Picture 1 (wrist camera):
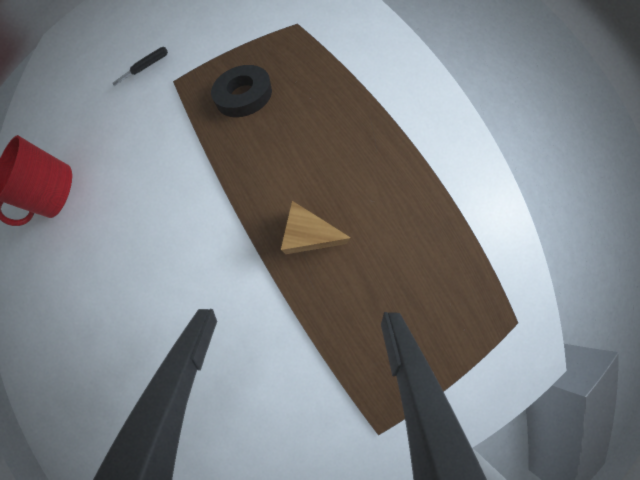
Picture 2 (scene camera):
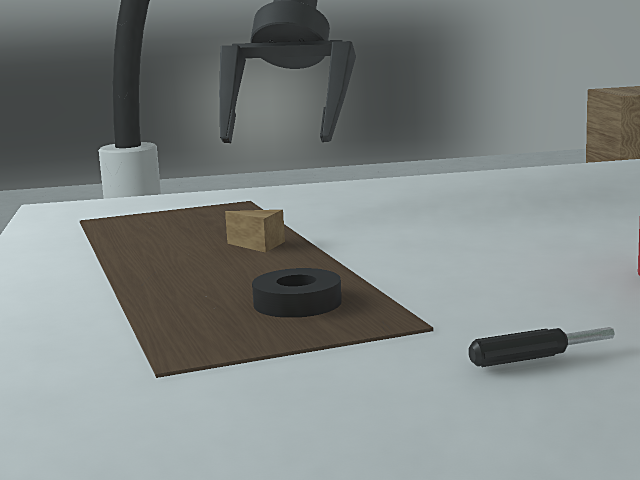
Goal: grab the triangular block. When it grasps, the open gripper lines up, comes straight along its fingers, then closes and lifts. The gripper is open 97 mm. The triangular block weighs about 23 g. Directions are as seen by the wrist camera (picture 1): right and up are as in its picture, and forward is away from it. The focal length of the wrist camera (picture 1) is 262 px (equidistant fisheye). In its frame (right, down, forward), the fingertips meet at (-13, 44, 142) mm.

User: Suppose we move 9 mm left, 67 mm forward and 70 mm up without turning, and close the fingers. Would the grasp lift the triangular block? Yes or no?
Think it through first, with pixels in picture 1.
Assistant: Open fingertips: (235, 208) and (352, 208)
Their height above the table: 40 mm
Way in: clear.
Between the pads: nothing. They close 5 mm short of it.
Answer: No
